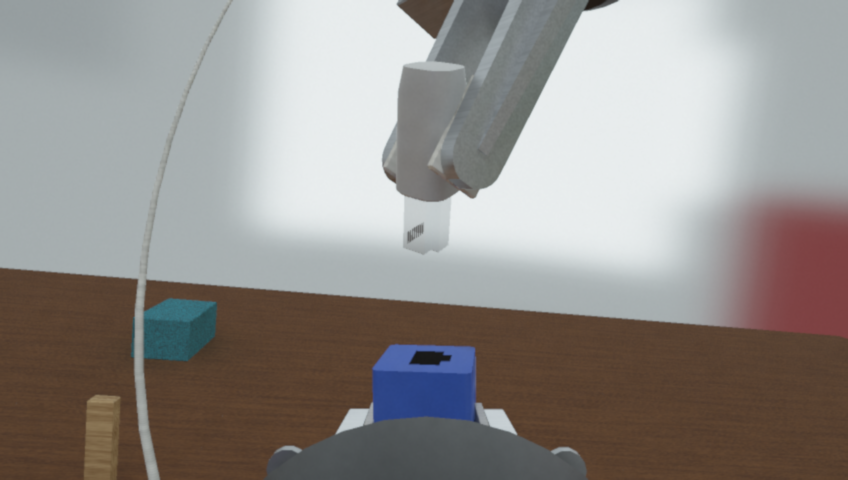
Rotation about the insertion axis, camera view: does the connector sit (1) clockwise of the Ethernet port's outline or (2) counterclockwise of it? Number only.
1

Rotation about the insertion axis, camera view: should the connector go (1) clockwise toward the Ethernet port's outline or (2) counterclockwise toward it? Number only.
2

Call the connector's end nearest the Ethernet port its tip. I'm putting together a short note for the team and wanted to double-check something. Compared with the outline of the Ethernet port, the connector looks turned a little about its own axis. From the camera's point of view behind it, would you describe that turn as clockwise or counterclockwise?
Clockwise

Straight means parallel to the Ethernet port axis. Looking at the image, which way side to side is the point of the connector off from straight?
Left

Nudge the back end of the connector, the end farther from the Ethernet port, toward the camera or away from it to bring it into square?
Away from it

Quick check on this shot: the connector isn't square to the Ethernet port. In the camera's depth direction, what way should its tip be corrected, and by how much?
Toward the camera, 23°

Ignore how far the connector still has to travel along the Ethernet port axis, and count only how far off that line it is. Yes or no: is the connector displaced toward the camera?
No
